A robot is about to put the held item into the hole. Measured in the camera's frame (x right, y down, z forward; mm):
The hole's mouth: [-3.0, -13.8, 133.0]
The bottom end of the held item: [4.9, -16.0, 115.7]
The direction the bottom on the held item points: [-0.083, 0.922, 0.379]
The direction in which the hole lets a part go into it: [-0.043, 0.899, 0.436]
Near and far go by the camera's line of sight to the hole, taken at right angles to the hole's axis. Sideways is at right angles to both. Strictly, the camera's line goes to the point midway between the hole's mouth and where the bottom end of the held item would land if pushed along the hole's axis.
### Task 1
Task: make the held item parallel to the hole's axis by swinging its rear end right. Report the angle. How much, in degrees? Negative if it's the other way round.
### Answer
-2.2

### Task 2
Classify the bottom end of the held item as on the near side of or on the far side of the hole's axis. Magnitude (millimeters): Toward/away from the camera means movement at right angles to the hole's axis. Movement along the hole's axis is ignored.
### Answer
near side, 14.5 mm

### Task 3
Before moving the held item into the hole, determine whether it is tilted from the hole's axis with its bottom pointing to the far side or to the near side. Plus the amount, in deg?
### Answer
near side, 3.5°

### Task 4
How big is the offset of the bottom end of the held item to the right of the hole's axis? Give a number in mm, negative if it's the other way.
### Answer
7.8
